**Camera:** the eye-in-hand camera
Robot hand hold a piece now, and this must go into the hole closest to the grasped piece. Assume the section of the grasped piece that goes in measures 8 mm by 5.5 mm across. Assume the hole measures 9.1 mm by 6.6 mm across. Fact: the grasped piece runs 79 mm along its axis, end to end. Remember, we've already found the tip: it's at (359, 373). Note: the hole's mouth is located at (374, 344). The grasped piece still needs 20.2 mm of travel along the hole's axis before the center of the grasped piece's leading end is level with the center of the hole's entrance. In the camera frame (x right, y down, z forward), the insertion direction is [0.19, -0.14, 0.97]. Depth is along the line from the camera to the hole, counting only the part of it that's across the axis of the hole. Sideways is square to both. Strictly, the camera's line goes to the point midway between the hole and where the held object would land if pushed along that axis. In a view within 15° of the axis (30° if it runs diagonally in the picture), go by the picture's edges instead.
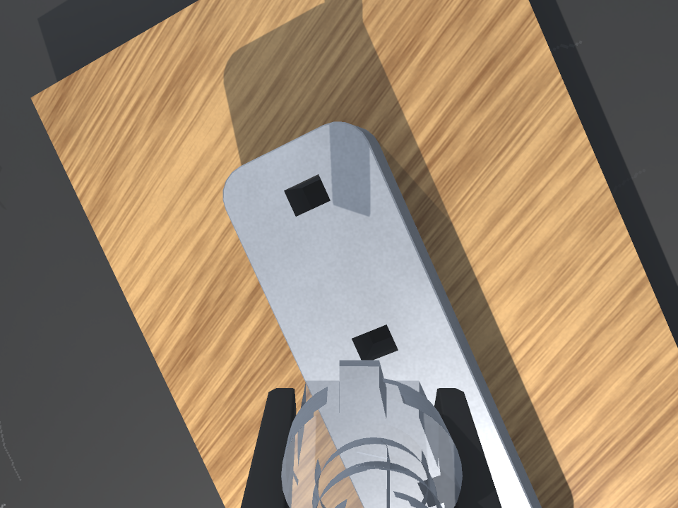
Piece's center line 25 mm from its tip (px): (364, 414)
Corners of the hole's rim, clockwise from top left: (351, 338), (386, 324), (398, 350), (363, 364)
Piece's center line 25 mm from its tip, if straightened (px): (334, 423)
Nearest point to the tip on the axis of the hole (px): (360, 372)
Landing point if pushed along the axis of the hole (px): (373, 344)

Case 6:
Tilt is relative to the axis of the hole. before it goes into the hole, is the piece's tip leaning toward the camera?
no

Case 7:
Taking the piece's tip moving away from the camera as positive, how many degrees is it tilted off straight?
8°

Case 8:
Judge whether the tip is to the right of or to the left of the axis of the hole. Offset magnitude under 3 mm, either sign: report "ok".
ok

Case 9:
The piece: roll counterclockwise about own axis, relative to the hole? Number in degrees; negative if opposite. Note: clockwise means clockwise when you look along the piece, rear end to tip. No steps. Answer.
-25

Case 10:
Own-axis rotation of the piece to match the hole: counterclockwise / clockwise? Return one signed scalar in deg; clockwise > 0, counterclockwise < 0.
-25

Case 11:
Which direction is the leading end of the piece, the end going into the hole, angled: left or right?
left

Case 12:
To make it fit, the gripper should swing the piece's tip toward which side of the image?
Right

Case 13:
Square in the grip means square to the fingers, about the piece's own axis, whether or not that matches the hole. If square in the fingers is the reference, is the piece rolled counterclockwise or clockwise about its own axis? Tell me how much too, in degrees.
0°

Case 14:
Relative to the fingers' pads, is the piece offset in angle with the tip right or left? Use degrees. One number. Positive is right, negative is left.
0
